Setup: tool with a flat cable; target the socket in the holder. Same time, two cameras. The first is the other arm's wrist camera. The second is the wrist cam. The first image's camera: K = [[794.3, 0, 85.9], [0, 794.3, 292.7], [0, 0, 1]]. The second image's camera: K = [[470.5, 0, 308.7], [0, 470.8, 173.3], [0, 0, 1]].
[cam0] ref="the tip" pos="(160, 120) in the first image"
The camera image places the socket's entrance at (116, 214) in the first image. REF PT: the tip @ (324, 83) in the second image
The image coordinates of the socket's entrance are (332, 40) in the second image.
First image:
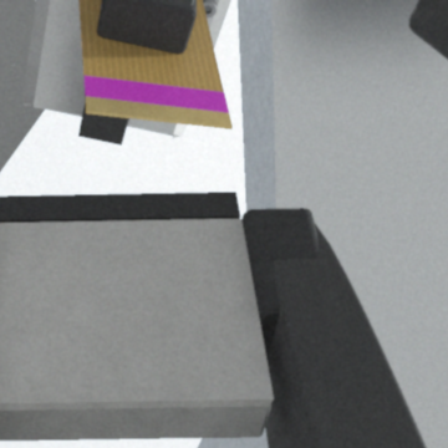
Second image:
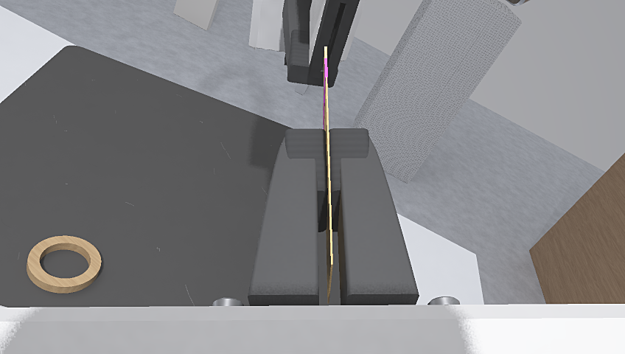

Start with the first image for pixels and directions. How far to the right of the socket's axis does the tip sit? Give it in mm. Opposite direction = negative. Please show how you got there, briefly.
Tip at (160, 120), socket at (116, 214)
Gap along the axis ≈ 28.1 mm
Pushed straight in, it lands at (172, 235)
Its miss has a component of 54.1 px to the right
Scale that way ≈ 6.49 px/mm
Offset = 54.1 / 6.49 = 8.3 mm
Answer: 8.3
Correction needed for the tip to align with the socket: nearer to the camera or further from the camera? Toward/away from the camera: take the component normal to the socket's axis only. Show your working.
The first image: tip at (160, 120), socket at (116, 214)
The second image: tip at (324, 83), socket at (332, 40)
Let g be the gap along the axis, d the offset away from the first image's camera, and s the offset to the right in the first image
s ≈ 8.3 mm
In the first image it looks 16.4 mm out along the axis: 0.71 g - 0.7 d + 0.03 s = 16.4
In the second image it looks -2.5 mm across the axis (right is positive): -0.94 d + 0.33 s = -2.5
Solving: g = 28.2 mm, d = 5.6 mm
Answer: Nearer
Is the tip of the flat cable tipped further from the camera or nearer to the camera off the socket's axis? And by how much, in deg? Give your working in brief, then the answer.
Tip at (160, 120)
20 mm back along its center line: (150, 52)
If it were straight, that would be at (153, 54)
The difference has a component of 2.0 px nearer to the camera
At about 4.4 px/mm, that's 2.0 / 4.4 = 0.5 mm
Its rear end leans asin(0.5 / 20) = 1° that way, so its tip points further from the camera
Answer: 1 deg further
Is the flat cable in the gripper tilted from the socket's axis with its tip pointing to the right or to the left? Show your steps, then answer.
Tip at (160, 120)
20 mm back along its center line: (150, 52)
If it were straight, that would be at (153, 54)
The difference has a component of 3.6 px to the left
At about 5.17 px/mm, that's 3.6 / 5.17 = 0.7 mm
Its rear end leans asin(0.7 / 20) = 2° that way, so its tip points to the right
Answer: Right
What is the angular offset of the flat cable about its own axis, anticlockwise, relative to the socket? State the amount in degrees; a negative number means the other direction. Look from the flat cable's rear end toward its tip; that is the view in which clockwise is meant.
11
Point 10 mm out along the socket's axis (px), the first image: (114, 170)
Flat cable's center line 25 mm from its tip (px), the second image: (326, 160)
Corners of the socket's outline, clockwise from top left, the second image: (340, 3), (346, 4), (325, 71), (321, 70)
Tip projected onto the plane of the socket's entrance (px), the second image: (323, 15)
